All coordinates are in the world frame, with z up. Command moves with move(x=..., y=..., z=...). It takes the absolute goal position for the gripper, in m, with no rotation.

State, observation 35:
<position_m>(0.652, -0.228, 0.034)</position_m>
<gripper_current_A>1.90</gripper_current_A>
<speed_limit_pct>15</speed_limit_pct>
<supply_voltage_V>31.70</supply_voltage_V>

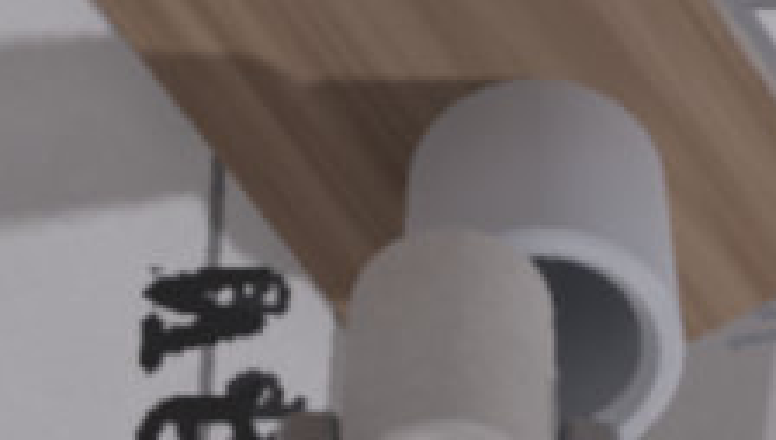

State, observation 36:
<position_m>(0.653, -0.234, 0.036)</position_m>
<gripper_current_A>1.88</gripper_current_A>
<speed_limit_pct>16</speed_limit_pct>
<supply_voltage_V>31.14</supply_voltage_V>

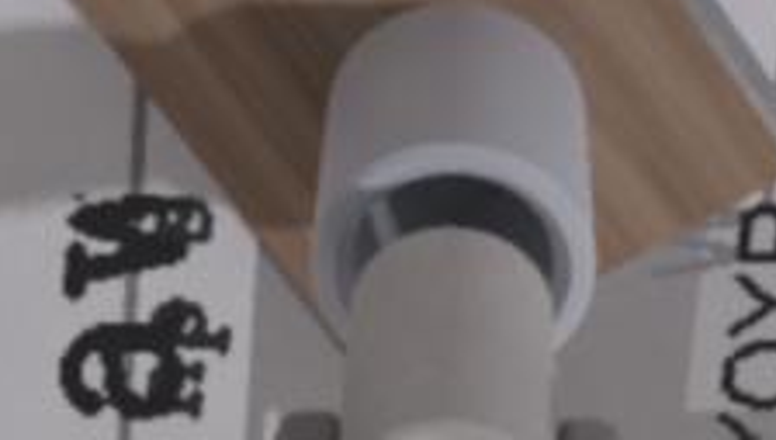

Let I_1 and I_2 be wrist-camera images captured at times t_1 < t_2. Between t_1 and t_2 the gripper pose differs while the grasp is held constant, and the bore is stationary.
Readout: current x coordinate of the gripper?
0.653
